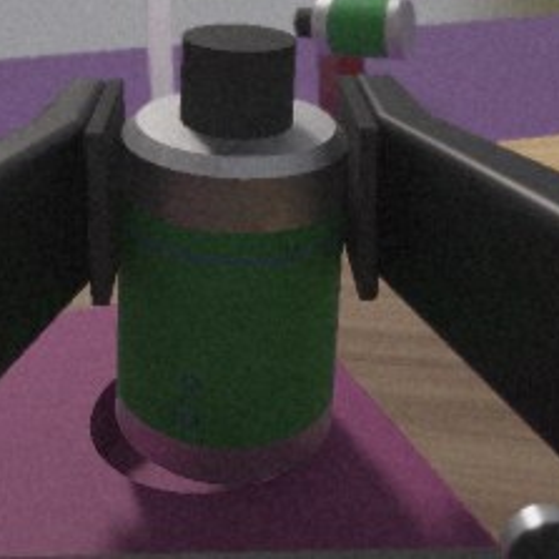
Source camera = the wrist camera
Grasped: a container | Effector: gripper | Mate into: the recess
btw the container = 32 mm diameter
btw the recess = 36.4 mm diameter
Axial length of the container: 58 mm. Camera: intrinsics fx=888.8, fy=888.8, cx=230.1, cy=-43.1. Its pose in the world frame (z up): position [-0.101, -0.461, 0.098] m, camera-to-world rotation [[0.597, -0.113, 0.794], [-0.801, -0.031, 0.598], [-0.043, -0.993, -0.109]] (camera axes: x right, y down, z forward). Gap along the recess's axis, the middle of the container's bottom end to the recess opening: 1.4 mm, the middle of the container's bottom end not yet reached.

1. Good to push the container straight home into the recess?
Not yet. Swing the container's rear end 5 degrees left and 3 degrees away from the camera, pivoting on its leading end. Shift the container 2.1 mm left and 3.9 mm away from the camera. Then guide it straight in.
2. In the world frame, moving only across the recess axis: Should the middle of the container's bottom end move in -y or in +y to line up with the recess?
+y
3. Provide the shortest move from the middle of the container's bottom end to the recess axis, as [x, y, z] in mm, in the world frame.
[1.7, 4.1, 0.0]
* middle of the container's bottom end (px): (223, 415)
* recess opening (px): (209, 409)
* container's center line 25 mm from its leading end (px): (230, 258)
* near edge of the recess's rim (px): (212, 492)
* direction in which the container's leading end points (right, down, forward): [-0.04, 0.99, 0.15]
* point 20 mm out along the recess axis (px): (203, 285)
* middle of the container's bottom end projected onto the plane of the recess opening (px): (223, 424)
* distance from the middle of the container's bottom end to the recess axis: 4.4 mm
